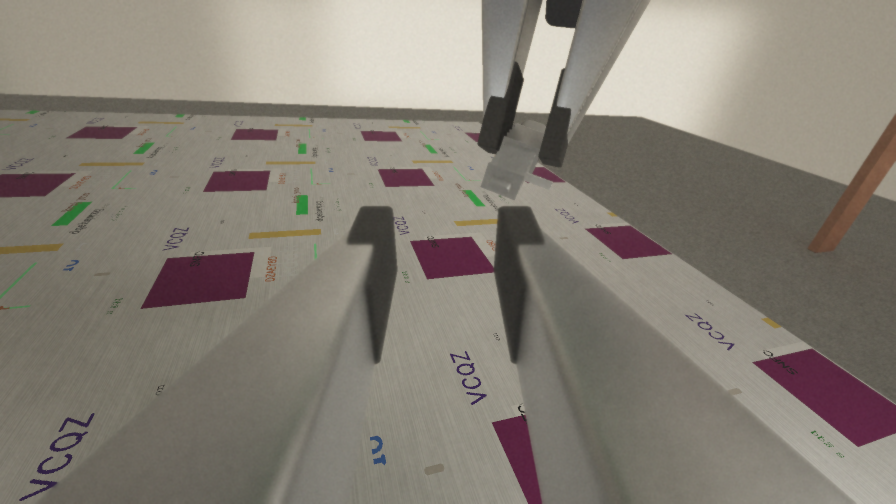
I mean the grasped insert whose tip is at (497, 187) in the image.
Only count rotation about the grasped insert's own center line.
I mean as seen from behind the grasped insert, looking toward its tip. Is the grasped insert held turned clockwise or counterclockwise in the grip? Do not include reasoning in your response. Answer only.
counterclockwise
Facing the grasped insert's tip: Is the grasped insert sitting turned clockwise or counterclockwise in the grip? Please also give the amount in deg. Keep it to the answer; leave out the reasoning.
clockwise, 10°
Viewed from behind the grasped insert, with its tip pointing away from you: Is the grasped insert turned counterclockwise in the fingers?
yes
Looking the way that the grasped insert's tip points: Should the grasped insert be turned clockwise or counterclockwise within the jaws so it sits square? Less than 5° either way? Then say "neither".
clockwise
